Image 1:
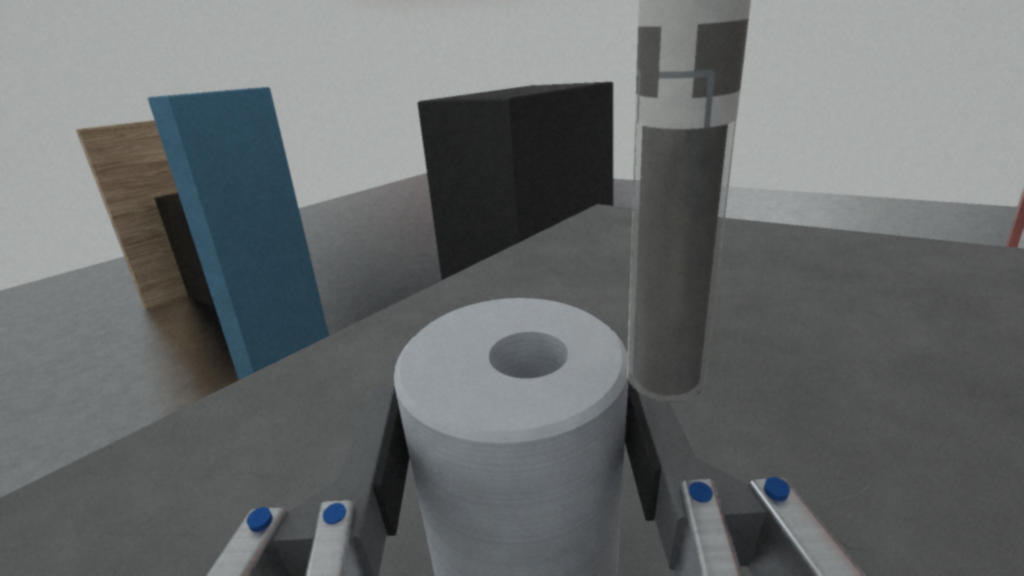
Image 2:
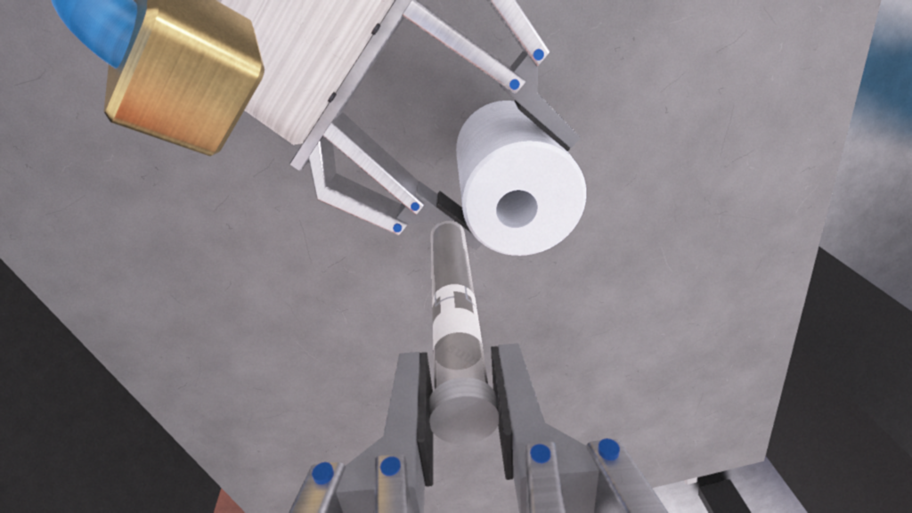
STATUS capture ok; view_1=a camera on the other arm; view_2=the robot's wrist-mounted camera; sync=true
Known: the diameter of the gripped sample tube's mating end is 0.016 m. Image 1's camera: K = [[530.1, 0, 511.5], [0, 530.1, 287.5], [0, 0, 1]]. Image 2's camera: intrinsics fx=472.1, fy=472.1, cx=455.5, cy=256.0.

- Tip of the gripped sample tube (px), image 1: [665, 380]
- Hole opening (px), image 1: [528, 353]
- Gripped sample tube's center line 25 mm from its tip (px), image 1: [673, 274]
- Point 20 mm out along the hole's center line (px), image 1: [524, 282]
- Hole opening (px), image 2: [516, 209]
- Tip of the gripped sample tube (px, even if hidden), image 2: [447, 234]
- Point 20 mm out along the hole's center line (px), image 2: [523, 229]
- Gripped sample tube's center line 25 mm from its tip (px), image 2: [450, 262]
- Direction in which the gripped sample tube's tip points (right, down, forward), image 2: [-0.06, -0.51, 0.86]
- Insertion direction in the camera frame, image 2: [-0.04, -0.51, 0.86]
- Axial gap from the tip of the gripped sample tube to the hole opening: 4.7 mm
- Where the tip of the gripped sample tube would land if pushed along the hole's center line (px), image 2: [447, 229]
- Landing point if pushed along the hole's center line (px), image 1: [663, 397]
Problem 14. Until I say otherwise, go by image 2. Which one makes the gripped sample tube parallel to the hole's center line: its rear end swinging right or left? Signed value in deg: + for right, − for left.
-1
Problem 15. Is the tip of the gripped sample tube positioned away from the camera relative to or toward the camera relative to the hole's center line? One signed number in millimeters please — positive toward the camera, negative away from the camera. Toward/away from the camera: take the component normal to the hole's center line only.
-3.7
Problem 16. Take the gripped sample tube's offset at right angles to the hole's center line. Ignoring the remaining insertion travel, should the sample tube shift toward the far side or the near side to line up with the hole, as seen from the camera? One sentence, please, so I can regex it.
It should shift toward the near side.
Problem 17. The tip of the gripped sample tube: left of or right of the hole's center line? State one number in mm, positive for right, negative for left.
-34.1
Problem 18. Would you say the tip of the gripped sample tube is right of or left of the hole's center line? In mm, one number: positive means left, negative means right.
34.1
